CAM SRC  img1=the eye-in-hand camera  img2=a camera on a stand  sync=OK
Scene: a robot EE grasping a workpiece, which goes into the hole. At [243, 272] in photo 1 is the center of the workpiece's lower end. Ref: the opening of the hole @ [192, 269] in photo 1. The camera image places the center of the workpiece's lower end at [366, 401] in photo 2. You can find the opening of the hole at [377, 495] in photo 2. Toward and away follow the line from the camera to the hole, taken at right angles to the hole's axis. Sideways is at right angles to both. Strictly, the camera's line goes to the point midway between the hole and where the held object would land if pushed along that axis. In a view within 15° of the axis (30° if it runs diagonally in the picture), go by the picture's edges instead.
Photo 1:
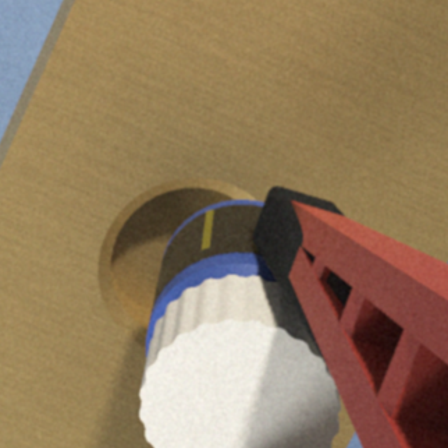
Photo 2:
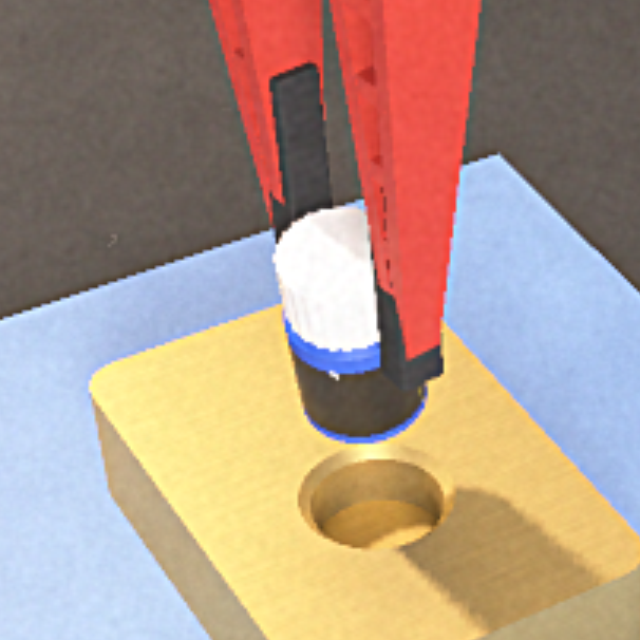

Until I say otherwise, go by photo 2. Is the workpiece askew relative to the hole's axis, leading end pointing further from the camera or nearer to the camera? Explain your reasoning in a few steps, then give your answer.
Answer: Leading end at [366, 401]
30 mm back along its center line: [344, 288]
If it were straight, that would be at [354, 264]
The difference has a component of 20.0 px nearer to the camera
At about 3.66 px/mm, that's 20.0 / 3.66 = 5.5 mm
Its rear end leans asin(5.5 / 30) = 11° that way, so its leading end points further from the camera
Final answer: further
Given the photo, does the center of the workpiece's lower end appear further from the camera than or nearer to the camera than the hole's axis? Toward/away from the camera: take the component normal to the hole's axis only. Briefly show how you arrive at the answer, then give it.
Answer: Photo 2: leading end at [366, 401], hole at [377, 495]
Photo 1: leading end at [243, 272], hole at [192, 269]
Let g be the gap along the axis, d the offset away from photo 2's camera, and s the offset to the right in photo 2
s ≈ -0.6 mm
In photo 2 it looks 16.5 mm out along the axis: 0.74 g + 0.67 d = 16.5
In photo 1 it looks 6.2 mm across the axis (right is positive): 0.95 d + 0.31 s = 6.2
Solving: g = 16.2 mm, d = 6.7 mm
Final answer: further
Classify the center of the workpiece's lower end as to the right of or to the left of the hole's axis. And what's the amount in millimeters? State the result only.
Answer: left, 0.6 mm
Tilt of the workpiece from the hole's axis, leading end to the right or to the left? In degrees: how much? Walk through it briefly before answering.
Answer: Leading end at [366, 401]
30 mm back along its center line: [344, 288]
If it were straight, that would be at [354, 264]
The difference has a component of 11.6 px to the left
At about 6.08 px/mm, that's 11.6 / 6.08 = 1.9 mm
Its rear end leans asin(1.9 / 30) = 4° that way, so its leading end points to the right
Final answer: right, 4°
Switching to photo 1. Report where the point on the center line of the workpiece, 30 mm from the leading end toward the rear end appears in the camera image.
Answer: [239, 374]
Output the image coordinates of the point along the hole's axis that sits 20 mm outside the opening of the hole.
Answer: [211, 316]
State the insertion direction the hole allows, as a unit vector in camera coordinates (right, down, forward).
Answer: [-0.01, -0.24, 0.97]
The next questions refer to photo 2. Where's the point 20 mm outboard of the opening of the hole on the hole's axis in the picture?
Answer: [370, 410]
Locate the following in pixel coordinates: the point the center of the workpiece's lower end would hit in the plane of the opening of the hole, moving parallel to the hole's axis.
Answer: [371, 470]
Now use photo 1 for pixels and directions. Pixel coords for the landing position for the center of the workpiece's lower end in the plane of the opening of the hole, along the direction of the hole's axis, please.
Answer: [224, 237]
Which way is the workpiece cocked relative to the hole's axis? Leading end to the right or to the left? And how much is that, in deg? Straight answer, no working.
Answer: right, 11°
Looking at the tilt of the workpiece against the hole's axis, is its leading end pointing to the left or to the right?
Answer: right
